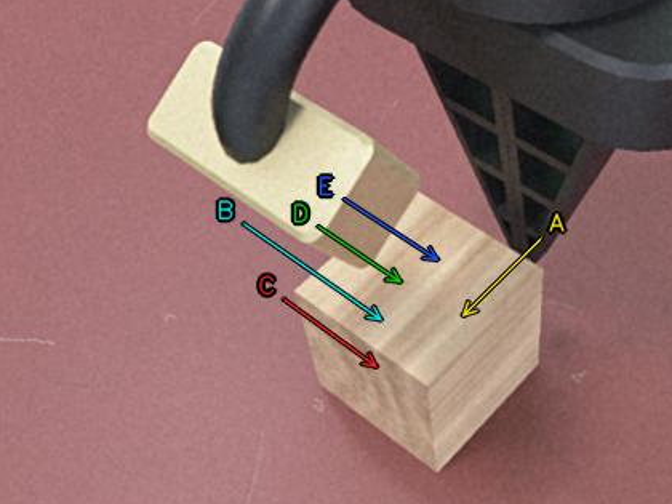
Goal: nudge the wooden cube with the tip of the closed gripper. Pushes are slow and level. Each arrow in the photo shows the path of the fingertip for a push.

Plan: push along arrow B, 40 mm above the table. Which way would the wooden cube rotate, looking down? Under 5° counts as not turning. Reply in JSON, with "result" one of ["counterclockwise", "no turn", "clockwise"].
{"result": "counterclockwise"}
